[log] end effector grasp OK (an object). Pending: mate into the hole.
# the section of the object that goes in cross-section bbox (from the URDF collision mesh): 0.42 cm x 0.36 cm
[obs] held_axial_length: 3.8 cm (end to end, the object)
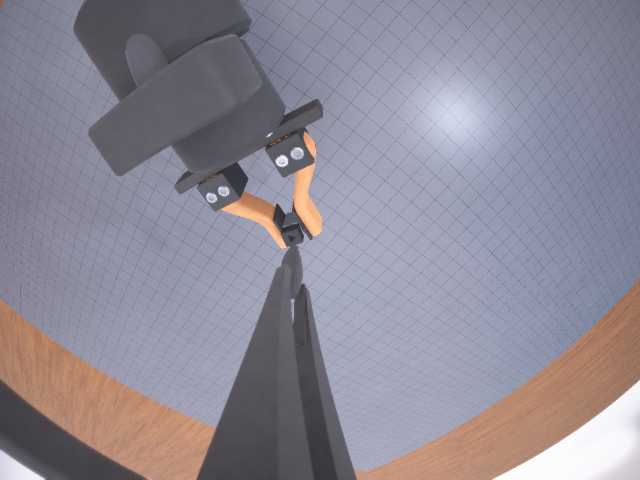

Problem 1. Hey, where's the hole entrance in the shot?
[291, 238]
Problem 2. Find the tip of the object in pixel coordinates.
[293, 245]
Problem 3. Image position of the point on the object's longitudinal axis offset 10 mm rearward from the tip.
[292, 256]
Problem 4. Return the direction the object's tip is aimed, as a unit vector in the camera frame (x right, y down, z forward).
[-0.02, -0.47, 0.88]
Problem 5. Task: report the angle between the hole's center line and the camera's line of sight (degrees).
33 degrees
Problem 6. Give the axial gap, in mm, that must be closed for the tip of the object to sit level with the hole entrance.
9.8 mm
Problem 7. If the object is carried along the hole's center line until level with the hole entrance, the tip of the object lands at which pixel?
[296, 235]
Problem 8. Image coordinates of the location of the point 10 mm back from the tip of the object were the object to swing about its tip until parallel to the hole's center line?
[291, 257]
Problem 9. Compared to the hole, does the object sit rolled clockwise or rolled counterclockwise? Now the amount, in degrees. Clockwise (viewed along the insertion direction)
Hard to tell from this view: probably between 22 degrees clockwise and 13 degrees counterclockwise. A closer look or another angle would help.
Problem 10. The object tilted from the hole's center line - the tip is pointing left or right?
Left
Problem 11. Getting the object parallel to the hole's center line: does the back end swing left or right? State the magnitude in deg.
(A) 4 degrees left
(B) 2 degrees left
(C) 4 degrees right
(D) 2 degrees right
A
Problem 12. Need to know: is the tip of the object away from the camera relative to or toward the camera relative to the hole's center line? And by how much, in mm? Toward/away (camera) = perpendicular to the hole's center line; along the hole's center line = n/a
Toward, 2.6 mm
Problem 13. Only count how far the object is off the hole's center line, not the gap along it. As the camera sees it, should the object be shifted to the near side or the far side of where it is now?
the far side
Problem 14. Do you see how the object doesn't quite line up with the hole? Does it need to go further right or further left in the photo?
It needs to go further left.
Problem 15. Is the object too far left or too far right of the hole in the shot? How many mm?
Right, 1.8 mm
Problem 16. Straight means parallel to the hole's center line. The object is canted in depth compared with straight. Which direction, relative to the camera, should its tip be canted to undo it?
Toward the camera
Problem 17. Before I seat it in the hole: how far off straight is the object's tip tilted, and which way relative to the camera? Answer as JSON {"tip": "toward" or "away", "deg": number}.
{"tip": "away", "deg": 4}
